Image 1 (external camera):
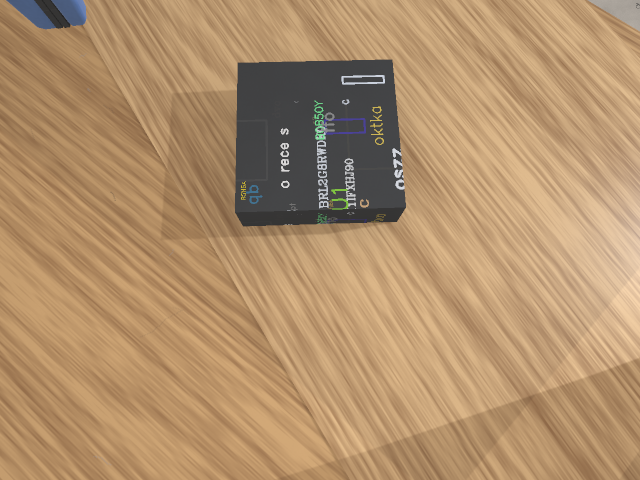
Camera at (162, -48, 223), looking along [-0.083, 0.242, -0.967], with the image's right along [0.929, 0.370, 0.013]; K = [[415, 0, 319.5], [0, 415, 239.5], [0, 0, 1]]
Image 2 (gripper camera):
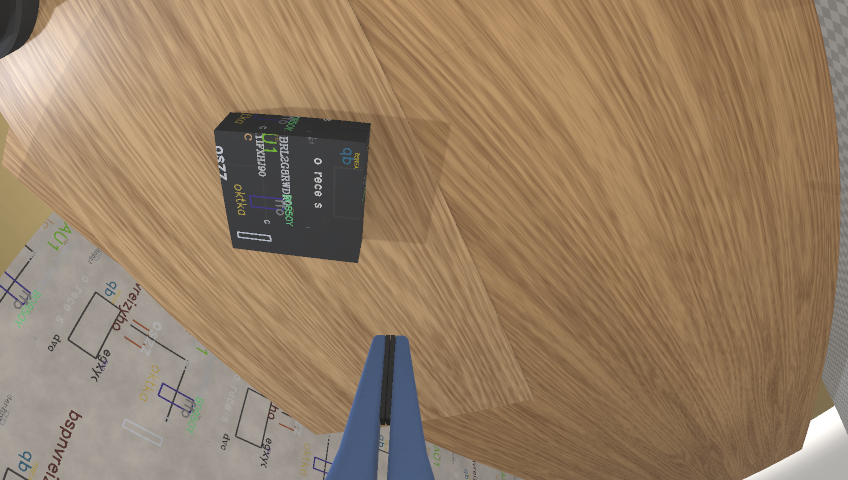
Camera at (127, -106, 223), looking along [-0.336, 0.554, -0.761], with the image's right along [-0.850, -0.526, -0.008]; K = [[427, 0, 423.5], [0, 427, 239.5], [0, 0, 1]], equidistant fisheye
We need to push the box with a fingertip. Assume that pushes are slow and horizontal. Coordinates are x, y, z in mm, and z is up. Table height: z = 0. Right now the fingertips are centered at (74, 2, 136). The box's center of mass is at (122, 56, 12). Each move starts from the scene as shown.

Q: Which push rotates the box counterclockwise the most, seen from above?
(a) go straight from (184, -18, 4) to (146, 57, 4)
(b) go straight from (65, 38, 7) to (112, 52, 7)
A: (a)

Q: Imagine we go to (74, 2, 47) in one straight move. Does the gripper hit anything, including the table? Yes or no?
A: No

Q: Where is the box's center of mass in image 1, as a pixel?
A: (317, 142)

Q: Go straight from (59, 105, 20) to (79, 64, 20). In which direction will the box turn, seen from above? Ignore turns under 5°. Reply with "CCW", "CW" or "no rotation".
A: CCW

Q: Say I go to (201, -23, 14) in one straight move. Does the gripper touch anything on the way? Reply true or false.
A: false

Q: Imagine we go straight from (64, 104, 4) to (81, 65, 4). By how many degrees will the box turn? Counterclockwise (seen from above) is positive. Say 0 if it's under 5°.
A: 15

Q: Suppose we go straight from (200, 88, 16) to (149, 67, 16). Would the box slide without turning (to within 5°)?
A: Yes.

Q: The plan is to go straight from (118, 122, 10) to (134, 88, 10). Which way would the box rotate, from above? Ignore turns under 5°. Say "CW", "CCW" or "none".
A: CW

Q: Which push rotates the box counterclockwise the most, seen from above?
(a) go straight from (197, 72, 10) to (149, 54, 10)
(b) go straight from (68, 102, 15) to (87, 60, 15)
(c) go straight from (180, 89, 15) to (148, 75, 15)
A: (b)
